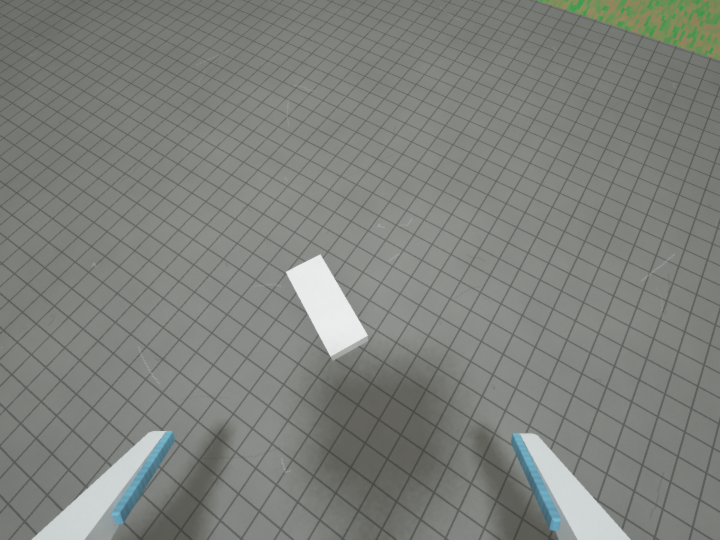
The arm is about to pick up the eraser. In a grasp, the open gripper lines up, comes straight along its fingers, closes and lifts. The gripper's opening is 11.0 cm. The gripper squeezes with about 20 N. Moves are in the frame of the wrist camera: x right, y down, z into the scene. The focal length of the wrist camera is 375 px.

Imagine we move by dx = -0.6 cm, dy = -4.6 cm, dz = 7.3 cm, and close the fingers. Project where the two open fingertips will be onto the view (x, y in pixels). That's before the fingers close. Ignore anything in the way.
(230, 285) and (441, 284)

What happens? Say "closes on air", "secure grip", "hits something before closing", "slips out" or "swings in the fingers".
closes on air

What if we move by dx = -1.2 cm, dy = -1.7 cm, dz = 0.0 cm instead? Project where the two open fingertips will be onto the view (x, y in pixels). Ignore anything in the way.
(139, 382) and (474, 383)

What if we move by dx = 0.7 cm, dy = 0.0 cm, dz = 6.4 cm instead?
(251, 379) and (473, 379)

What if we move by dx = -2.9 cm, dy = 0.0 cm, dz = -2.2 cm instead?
(30, 469) and (434, 473)

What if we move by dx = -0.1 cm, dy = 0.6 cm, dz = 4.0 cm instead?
(218, 408) and (472, 410)

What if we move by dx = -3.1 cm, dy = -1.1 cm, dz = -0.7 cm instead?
(64, 410) and (418, 412)

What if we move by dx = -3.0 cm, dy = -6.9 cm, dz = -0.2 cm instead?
(78, 225) and (418, 222)
